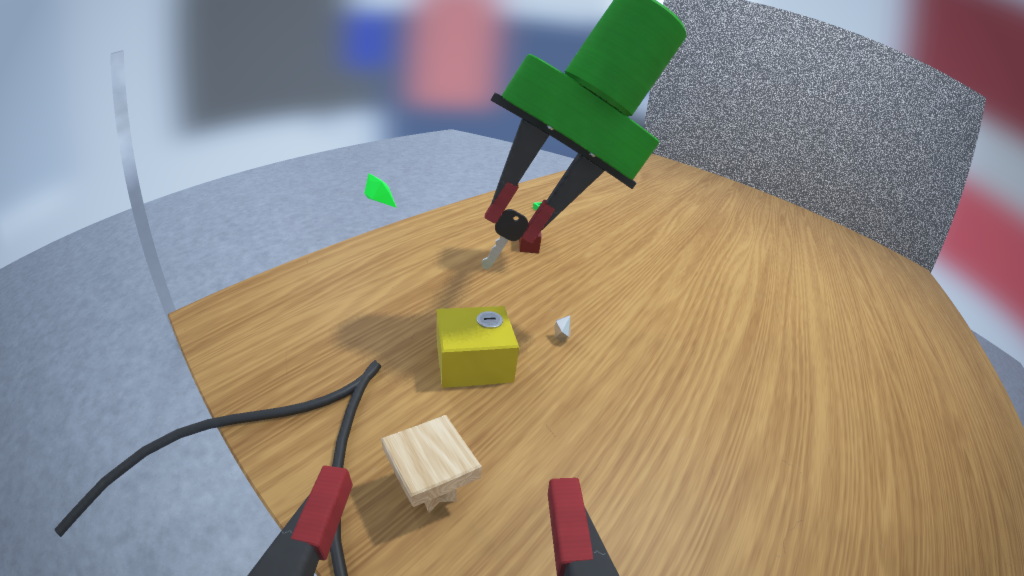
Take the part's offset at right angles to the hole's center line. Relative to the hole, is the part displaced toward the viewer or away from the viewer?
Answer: Away from the viewer
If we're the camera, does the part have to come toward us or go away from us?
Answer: toward us
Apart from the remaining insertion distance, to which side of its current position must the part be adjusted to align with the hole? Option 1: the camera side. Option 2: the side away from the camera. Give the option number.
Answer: 1
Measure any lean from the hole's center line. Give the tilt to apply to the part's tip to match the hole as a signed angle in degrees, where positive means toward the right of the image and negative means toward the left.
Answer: +25°
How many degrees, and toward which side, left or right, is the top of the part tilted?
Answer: 25 degrees, right
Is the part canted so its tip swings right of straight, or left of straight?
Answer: Left
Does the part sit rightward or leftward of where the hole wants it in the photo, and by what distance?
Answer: Leftward, 7.5 mm
